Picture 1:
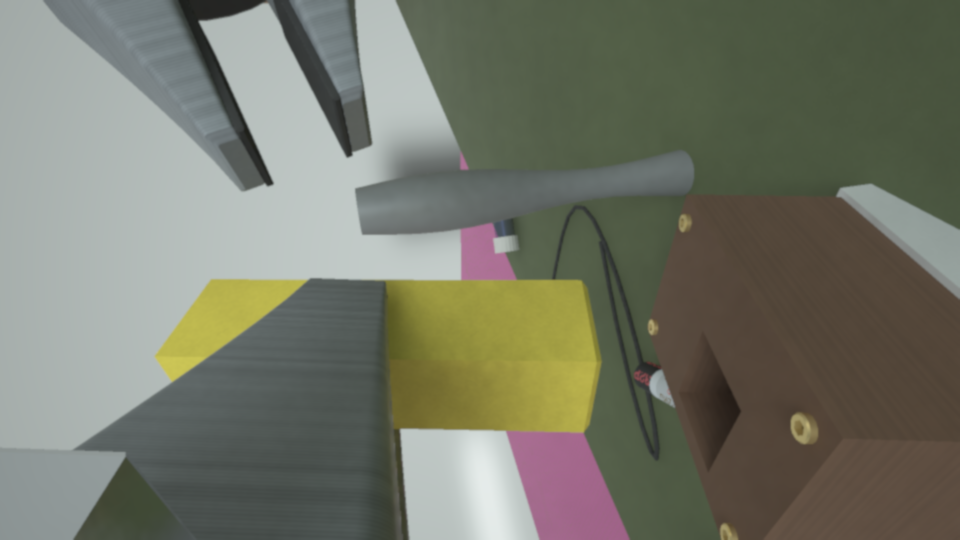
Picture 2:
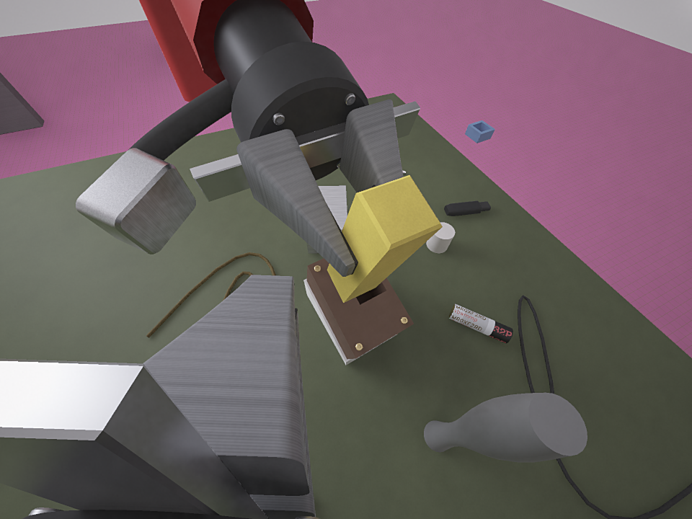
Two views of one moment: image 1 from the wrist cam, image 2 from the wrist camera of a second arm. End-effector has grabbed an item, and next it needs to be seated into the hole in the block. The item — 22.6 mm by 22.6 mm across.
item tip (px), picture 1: (588, 355)
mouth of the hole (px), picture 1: (705, 400)
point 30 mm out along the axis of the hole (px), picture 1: (578, 396)
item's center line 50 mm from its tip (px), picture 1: (356, 352)
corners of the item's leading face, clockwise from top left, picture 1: (587, 288), (601, 361), (589, 424), (578, 350)
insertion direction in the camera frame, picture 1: [1.00, 0.02, -0.02]
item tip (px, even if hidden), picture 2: (350, 279)
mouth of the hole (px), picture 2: (365, 283)
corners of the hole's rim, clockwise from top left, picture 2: (344, 276), (371, 263), (386, 290), (360, 304)
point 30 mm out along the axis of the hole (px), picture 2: (375, 271)
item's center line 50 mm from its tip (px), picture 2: (372, 248)
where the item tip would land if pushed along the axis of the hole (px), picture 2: (344, 291)
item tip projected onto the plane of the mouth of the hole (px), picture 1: (732, 358)
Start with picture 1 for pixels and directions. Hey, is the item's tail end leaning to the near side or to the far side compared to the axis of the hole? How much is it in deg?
far side, 1.9°
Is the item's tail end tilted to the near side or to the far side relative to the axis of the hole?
far side
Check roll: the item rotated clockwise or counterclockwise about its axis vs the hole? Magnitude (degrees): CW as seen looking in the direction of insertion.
clockwise, 1.8°
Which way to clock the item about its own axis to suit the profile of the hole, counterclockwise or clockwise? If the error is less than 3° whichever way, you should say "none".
none
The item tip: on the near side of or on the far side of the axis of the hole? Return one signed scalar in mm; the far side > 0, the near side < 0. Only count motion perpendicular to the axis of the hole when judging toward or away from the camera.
-15
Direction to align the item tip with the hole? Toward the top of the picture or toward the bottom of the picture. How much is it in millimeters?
down, 9 mm
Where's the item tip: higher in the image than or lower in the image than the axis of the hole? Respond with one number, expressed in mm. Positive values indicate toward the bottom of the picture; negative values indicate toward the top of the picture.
-9
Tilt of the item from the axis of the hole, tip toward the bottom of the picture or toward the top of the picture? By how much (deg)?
up, 0.7°
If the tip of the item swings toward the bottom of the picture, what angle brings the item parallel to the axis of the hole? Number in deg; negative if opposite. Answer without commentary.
0.7
